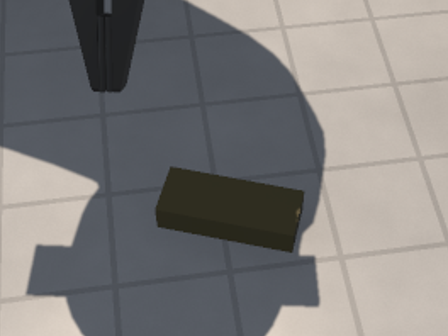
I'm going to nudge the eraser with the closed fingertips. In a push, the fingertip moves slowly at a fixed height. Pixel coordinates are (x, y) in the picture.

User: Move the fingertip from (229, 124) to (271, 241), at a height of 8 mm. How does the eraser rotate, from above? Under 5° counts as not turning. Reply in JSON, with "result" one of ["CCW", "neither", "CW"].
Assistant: {"result": "CW"}
